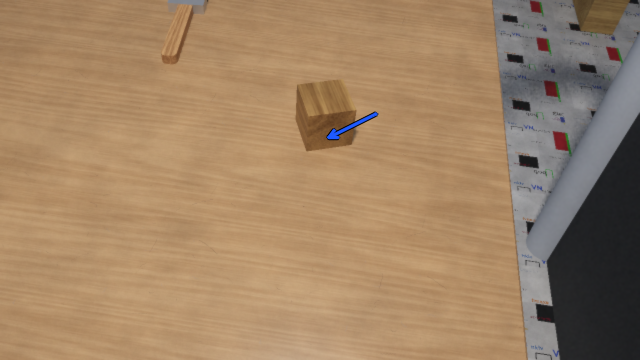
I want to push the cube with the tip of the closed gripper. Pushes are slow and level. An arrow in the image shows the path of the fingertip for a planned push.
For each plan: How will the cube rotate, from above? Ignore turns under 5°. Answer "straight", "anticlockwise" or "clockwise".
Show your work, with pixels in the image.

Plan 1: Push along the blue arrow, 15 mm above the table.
Center of mass: (324, 115)
Path: (375, 114) to (328, 137)
Looking along the push, its line passes 21 mm left of the center of mass.
Pushing on the left turns it clockwise.
Answer: clockwise
